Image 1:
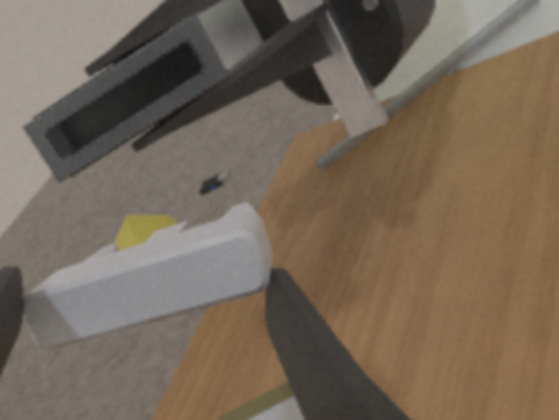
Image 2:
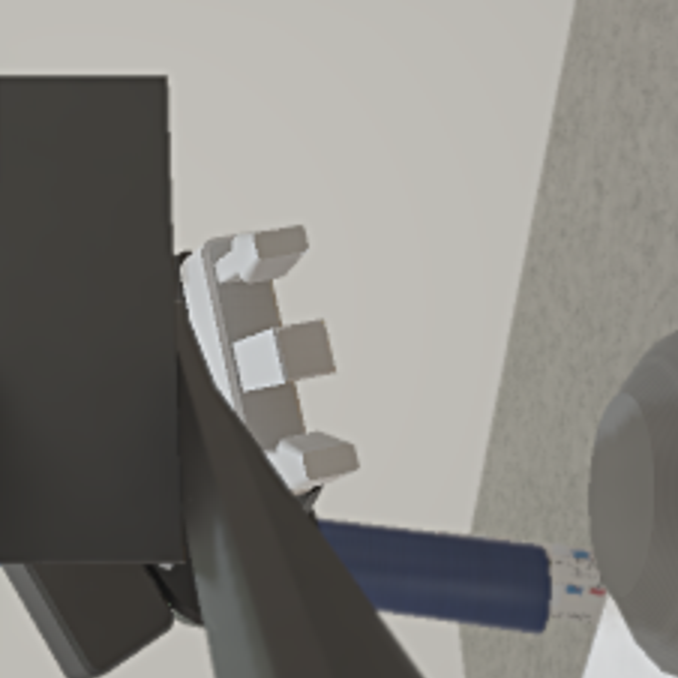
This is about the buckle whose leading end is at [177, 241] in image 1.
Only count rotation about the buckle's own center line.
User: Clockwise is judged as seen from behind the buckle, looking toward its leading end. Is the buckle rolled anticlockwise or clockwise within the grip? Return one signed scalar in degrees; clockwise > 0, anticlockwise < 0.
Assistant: -21
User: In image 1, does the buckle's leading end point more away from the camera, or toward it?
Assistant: Away
